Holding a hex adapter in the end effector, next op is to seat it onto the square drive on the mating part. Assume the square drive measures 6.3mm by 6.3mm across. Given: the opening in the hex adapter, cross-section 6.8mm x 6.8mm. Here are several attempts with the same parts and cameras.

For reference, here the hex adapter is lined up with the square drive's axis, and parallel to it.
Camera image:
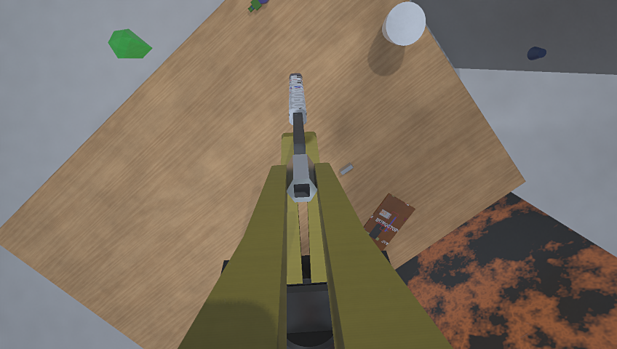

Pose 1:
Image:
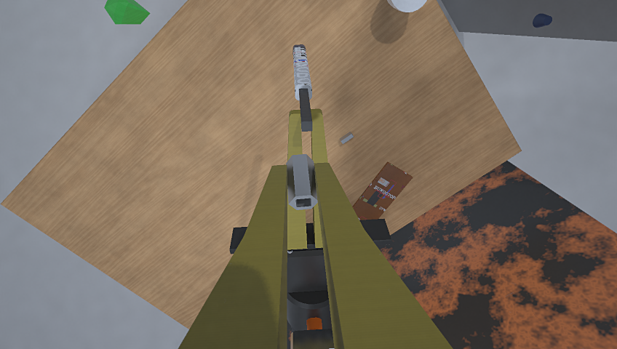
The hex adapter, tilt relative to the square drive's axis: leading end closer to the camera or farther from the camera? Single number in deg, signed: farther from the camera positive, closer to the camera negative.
-17
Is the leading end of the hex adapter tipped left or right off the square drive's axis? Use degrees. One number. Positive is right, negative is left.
-1
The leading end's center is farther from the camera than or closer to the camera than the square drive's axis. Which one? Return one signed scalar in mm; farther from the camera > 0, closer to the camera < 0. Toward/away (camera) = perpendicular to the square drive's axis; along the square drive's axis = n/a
1
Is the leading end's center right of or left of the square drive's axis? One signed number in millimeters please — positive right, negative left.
-5
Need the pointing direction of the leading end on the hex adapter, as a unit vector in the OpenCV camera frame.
[-0.09, -0.80, 0.59]

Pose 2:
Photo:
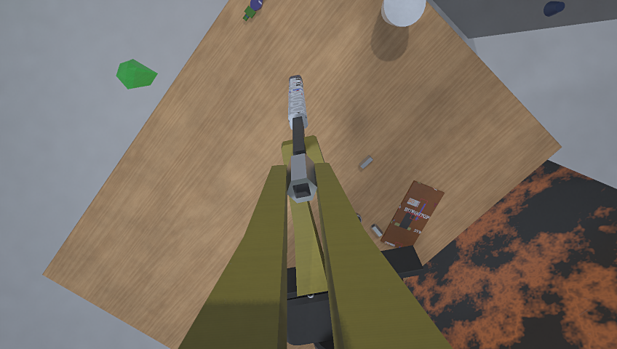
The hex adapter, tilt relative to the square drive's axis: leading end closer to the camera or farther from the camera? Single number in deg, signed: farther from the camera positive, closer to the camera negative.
0
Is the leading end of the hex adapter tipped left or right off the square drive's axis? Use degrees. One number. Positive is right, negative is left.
0
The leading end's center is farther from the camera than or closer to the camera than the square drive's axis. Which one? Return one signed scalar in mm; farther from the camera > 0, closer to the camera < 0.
0
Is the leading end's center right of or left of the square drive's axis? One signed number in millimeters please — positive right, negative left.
0
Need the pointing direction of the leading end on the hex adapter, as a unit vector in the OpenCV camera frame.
[-0.05, -0.50, 0.87]

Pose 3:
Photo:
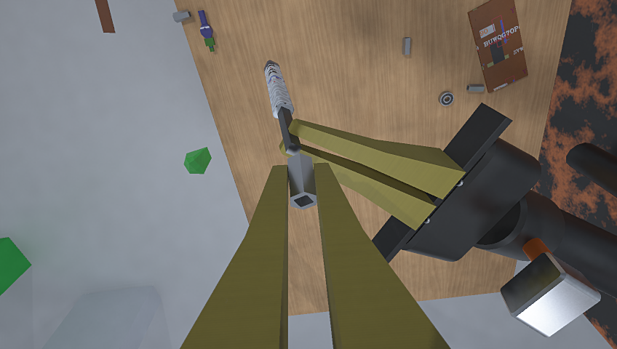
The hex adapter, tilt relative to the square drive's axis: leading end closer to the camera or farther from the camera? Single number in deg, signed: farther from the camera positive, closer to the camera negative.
-15
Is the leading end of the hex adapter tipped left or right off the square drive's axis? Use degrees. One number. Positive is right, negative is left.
7
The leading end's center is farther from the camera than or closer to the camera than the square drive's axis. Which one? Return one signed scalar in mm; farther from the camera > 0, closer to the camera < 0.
1
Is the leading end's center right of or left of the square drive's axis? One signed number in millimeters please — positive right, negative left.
1
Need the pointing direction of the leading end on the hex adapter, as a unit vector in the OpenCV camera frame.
[-0.10, -0.76, 0.65]

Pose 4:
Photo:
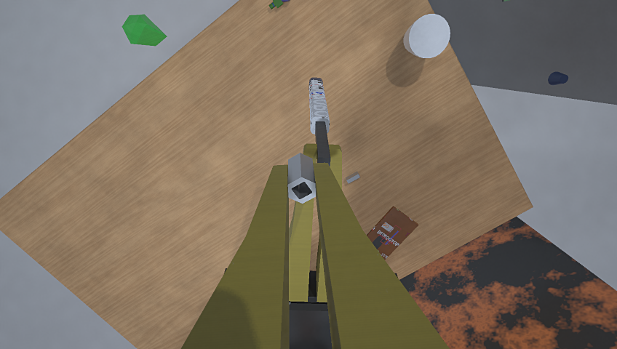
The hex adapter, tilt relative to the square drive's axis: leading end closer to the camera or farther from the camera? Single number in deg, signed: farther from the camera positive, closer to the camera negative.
0
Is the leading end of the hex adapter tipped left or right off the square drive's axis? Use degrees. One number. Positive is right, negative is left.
-2
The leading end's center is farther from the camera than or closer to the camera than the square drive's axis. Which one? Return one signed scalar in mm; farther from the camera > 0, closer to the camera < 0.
-1
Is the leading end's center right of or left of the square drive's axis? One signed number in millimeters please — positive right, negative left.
-12
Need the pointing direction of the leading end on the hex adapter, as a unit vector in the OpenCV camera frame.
[-0.05, -0.50, 0.87]

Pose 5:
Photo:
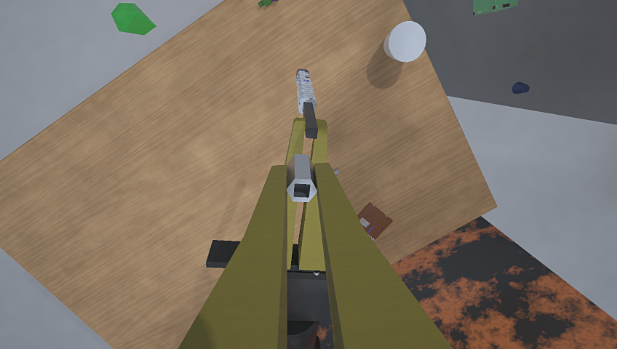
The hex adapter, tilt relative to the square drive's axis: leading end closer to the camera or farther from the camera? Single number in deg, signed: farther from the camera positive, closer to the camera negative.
-1
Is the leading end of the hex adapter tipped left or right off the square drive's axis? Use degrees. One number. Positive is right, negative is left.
0
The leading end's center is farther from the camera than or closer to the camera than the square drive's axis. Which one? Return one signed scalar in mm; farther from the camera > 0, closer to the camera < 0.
4
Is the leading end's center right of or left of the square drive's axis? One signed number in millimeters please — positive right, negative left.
-8
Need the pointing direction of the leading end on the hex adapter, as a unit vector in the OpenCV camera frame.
[-0.05, -0.50, 0.87]

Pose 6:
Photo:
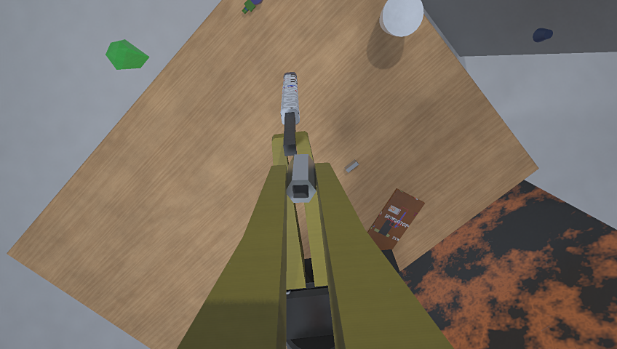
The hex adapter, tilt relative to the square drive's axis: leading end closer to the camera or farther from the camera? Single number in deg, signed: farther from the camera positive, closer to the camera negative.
-1
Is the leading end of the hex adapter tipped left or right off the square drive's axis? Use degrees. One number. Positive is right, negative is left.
3
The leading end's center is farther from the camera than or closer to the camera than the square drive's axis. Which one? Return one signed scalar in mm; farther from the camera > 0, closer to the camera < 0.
2
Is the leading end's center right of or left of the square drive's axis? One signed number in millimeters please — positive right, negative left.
6
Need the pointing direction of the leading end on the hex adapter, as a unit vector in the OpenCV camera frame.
[0.01, -0.52, 0.85]

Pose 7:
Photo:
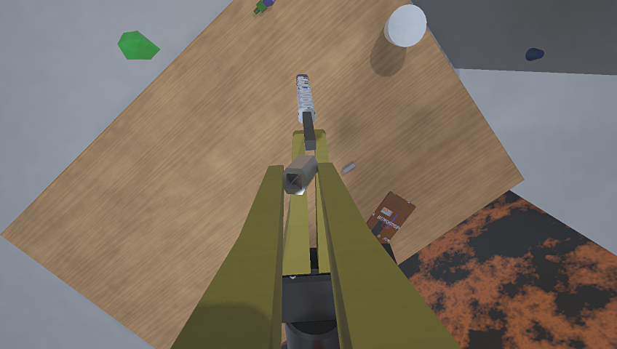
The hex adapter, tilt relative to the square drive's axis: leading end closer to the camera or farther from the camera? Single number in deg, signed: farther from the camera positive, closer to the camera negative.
14
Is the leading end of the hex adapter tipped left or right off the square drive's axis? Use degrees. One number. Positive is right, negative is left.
15
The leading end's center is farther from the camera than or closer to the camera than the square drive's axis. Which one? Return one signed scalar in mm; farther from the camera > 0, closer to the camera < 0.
-3
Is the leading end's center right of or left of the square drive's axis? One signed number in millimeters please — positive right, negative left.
-3
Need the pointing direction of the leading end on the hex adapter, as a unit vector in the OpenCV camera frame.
[0.23, -0.29, 0.93]
